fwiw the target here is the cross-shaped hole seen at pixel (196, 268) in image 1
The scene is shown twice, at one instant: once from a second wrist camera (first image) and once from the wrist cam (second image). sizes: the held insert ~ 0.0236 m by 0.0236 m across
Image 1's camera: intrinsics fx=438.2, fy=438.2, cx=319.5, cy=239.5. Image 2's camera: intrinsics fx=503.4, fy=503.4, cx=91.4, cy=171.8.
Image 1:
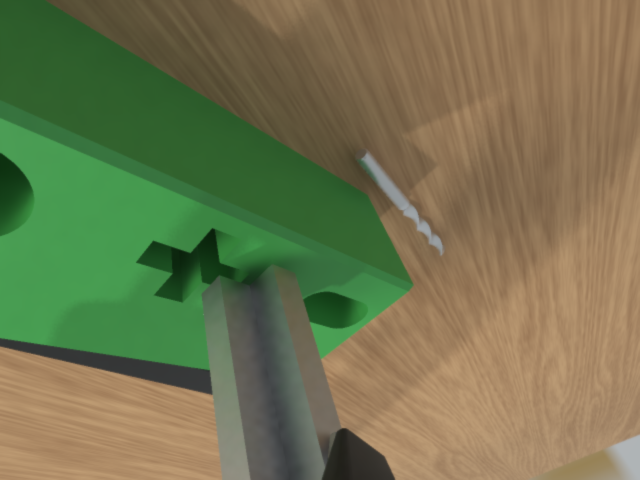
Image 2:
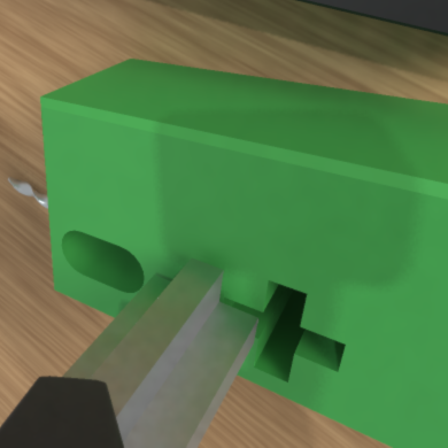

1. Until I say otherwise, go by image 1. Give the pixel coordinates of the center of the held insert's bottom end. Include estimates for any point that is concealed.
(251, 294)

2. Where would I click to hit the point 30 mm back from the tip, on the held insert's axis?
(276, 414)

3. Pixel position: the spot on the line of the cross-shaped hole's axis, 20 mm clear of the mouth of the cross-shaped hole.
(204, 347)

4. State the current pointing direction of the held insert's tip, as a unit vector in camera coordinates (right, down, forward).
[-0.27, -0.71, 0.65]

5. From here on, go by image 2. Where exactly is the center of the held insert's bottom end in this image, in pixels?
(204, 304)

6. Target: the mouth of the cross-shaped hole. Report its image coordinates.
(278, 333)

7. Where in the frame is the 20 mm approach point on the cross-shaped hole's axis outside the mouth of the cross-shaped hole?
(243, 403)

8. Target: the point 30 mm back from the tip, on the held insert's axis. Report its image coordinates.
(132, 404)

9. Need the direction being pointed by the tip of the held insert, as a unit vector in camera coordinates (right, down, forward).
[0.57, -0.39, 0.72]

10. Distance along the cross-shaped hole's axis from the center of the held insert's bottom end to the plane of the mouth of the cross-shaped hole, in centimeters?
0.2 cm

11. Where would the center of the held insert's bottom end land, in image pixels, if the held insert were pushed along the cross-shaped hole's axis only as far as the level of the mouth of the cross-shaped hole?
(207, 300)

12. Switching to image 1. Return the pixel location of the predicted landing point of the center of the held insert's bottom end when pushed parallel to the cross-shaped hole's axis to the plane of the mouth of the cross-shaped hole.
(250, 288)

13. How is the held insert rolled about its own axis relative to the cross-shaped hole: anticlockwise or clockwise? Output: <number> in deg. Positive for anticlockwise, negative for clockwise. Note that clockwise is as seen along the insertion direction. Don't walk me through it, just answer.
-1

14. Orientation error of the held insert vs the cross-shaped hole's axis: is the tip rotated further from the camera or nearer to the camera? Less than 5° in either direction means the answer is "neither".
neither

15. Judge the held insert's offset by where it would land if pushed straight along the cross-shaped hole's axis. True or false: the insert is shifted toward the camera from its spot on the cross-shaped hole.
False

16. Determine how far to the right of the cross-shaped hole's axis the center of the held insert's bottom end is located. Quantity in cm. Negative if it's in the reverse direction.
+1.1

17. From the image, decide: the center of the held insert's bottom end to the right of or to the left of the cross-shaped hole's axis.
right
